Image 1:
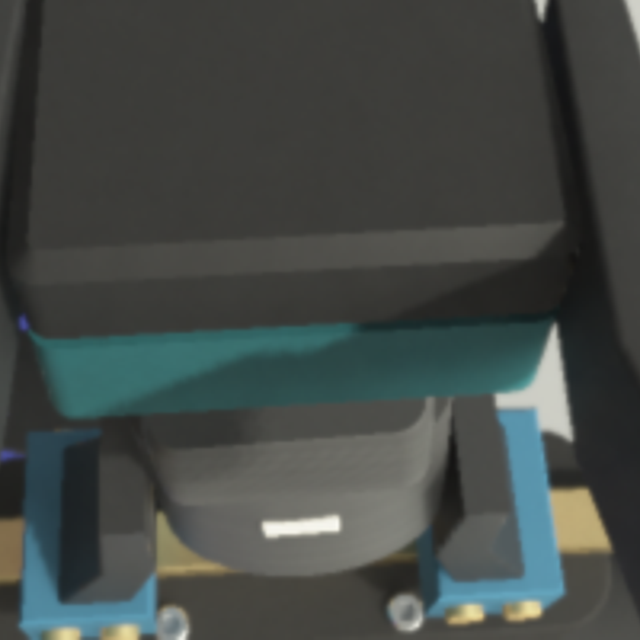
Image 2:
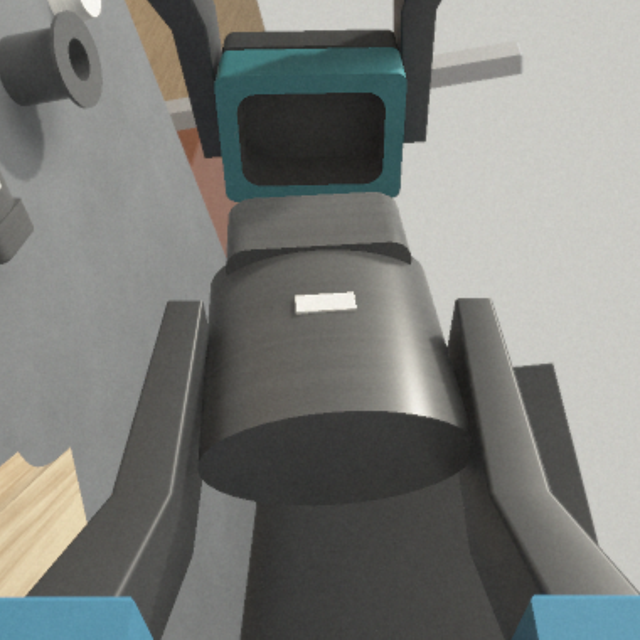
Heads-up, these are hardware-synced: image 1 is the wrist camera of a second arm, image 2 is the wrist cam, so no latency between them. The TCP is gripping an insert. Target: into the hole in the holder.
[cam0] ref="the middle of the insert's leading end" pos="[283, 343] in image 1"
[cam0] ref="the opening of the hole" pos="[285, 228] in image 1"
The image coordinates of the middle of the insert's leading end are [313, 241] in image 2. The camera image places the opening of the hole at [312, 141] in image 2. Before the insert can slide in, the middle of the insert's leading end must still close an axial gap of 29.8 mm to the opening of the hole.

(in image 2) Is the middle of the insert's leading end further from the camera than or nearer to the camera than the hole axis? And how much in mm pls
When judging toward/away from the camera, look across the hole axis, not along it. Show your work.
Image 2: tip at [313, 241], hole at [312, 141]
Image 1: tip at [283, 343], hole at [285, 228]
Let g be the gap along the axis, d the offset away from image 2's camera, and s the offset to the right in image 2
s ≈ 0.0 mm
In image 2 it looks 17.2 mm out along the axis: 0.49 g + 0.87 d = 17.2
In image 1 it looks 11.1 mm out along the axis: 0.46 g - 0.89 d - 0.06 s = 11.1
Solving: g = 29.9 mm, d = 3.0 mm
Final answer: 3.0 mm further
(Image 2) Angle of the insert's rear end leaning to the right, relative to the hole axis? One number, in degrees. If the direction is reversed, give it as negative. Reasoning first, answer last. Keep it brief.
Tip at [313, 241]
30 mm back along its center line: [327, 369]
If it were straight, that would be at [315, 370]
The difference has a component of 11.9 px to the right
At about 7.1 px/mm, that's 11.9 / 7.1 = 1.7 mm
Its rear end leans asin(1.7 / 30) = 3° that way, so its tip points to the left
Final answer: 3
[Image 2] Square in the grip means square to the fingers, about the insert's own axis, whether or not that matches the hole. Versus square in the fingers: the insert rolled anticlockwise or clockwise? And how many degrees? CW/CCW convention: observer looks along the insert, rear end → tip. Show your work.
Across its tip, its midline runs from [235, 245] to [390, 237]
Square in the fingers, that would run from [235, 245] to [390, 237]
So it's rolled about 0°
Final answer: 0 deg
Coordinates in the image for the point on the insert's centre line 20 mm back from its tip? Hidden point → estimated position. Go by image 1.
[293, 418]
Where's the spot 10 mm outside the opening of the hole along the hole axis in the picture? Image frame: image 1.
[285, 282]
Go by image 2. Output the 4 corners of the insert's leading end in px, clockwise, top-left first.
[230, 199], [393, 190], [388, 279], [240, 288]
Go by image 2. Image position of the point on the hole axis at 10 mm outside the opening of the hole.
[312, 167]
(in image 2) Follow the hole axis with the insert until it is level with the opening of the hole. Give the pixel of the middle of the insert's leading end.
[312, 153]
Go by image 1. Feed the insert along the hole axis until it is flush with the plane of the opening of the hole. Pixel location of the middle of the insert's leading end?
[283, 196]
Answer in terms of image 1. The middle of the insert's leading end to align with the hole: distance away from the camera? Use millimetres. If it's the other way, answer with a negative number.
-2.9
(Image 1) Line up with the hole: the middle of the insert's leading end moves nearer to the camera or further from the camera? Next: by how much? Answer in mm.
2.9 mm nearer
